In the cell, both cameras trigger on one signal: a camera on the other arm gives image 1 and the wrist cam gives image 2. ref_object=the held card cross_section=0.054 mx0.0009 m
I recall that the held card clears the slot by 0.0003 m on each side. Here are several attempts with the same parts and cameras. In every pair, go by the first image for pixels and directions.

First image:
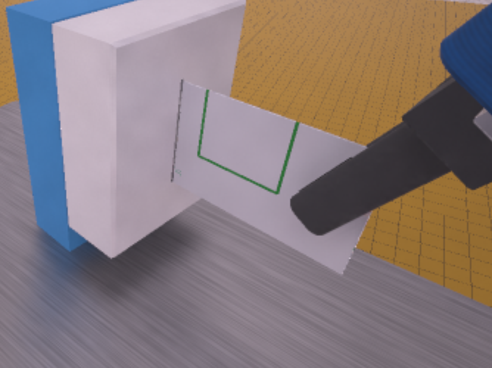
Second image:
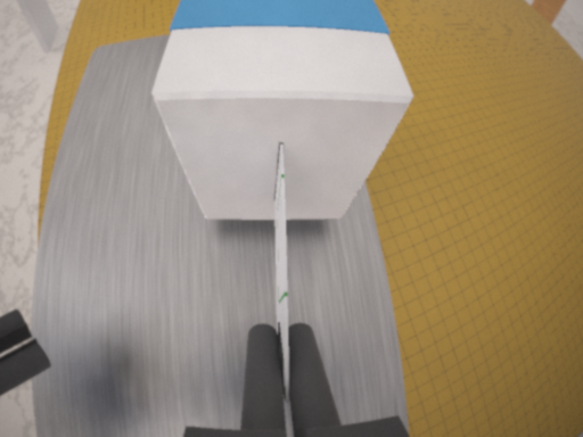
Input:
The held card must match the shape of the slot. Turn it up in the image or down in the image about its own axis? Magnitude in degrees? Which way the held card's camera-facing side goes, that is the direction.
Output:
0 degrees
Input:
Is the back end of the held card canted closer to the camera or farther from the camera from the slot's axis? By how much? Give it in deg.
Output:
0 degrees
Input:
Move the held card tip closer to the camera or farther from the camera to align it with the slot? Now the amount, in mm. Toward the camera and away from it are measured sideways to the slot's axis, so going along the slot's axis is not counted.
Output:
0.0 mm
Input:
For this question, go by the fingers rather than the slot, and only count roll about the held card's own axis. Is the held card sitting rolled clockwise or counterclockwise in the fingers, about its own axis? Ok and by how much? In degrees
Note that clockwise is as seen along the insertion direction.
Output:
0 degrees
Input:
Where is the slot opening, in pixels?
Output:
[177, 135]

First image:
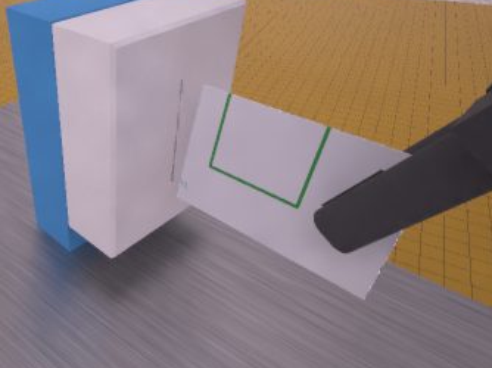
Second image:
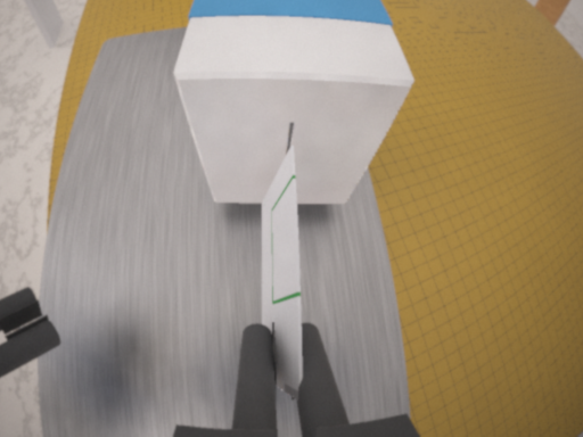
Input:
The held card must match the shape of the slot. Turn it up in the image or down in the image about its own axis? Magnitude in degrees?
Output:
11 degrees down
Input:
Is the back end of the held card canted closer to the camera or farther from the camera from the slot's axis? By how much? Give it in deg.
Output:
0 degrees
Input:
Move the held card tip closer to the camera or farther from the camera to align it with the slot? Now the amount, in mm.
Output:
6.1 mm farther
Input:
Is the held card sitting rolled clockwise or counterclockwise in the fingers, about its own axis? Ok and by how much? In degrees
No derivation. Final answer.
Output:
11 degrees clockwise
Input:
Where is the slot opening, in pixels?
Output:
[177, 135]

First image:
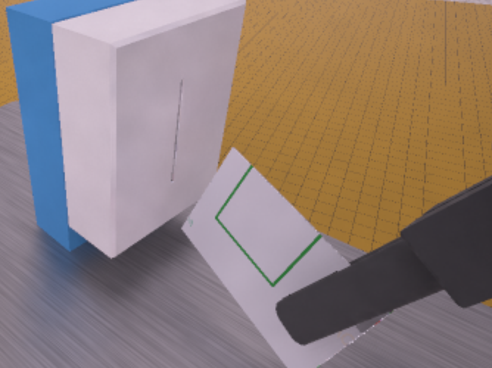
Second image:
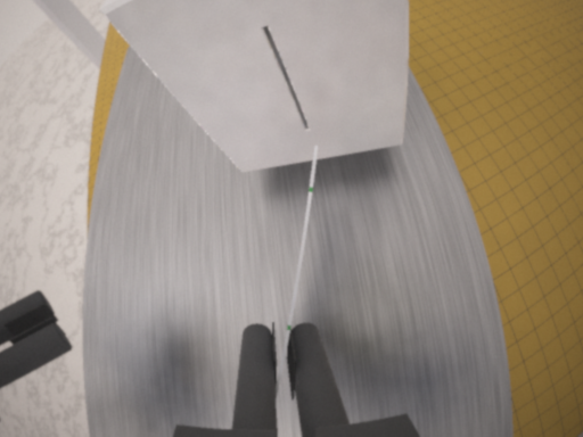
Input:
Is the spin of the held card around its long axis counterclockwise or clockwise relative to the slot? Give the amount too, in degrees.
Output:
13 degrees clockwise
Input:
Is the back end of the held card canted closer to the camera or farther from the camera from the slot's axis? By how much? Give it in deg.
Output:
4 degrees closer
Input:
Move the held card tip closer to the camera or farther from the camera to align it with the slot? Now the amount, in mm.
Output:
15.7 mm closer
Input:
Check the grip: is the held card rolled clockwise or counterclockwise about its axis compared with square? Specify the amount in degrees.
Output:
8 degrees counterclockwise
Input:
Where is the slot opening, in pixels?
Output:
[177, 135]

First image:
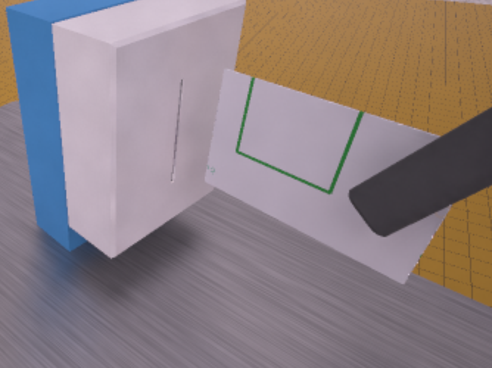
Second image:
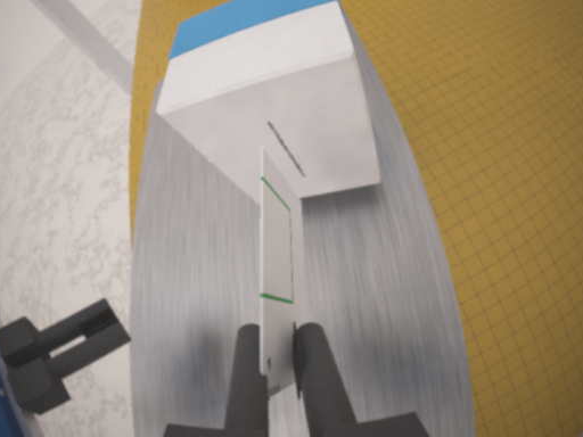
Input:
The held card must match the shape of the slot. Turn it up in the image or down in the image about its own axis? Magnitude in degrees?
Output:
2 degrees down
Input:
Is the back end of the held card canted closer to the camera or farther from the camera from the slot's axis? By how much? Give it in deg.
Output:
0 degrees
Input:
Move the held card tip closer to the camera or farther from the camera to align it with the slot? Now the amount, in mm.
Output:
5.5 mm farther
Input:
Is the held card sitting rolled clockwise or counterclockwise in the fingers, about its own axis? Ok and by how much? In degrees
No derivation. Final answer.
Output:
21 degrees counterclockwise
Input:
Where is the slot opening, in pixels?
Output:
[177, 135]

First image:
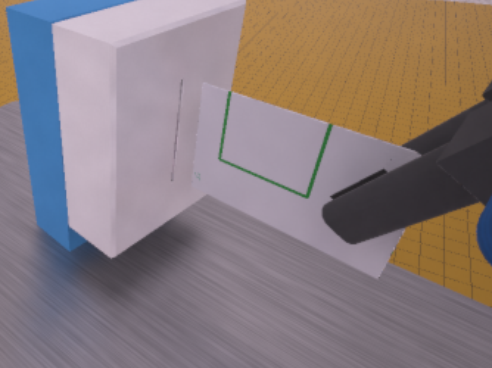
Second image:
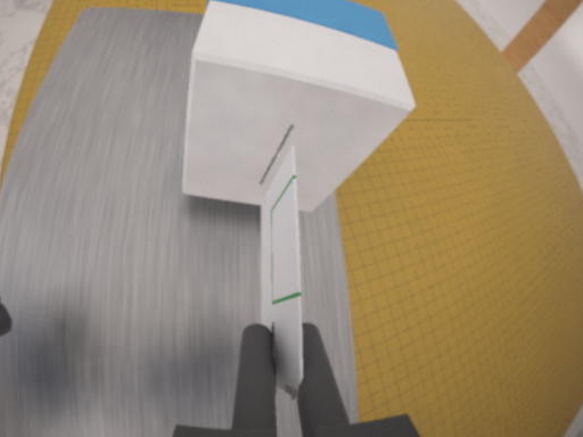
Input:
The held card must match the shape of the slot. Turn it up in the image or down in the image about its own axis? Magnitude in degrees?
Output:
2 degrees up
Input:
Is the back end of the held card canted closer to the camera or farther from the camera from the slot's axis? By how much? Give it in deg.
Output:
2 degrees farther
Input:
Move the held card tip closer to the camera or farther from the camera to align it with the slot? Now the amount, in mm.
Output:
1.6 mm farther
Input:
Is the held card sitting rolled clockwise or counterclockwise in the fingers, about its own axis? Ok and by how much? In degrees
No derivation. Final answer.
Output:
12 degrees clockwise
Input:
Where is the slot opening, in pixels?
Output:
[177, 135]
